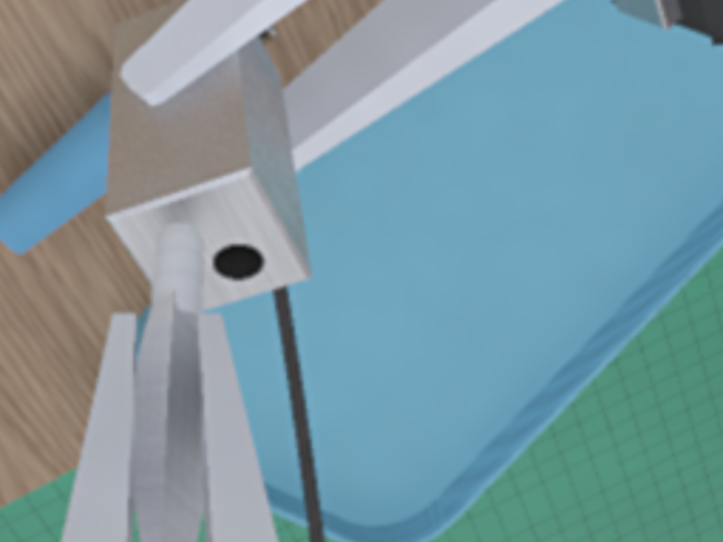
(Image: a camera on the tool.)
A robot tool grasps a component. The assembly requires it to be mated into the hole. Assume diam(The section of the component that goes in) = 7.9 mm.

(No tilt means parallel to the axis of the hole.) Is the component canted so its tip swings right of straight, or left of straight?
Right
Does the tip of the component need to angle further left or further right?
Further left
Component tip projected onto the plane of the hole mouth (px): (179, 217)
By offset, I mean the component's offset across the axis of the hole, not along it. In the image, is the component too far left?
Yes
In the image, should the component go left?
No
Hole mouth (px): (238, 262)
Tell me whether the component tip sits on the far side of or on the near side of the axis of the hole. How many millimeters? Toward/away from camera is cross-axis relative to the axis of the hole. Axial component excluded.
Near side, 11 mm
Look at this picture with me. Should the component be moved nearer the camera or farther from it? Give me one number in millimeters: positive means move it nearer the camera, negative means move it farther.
-11 mm
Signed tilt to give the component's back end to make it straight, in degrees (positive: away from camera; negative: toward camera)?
-14°
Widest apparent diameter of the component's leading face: 41 px
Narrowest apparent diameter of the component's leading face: 21 px
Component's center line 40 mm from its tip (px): (168, 502)
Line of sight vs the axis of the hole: 47°
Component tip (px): (180, 234)
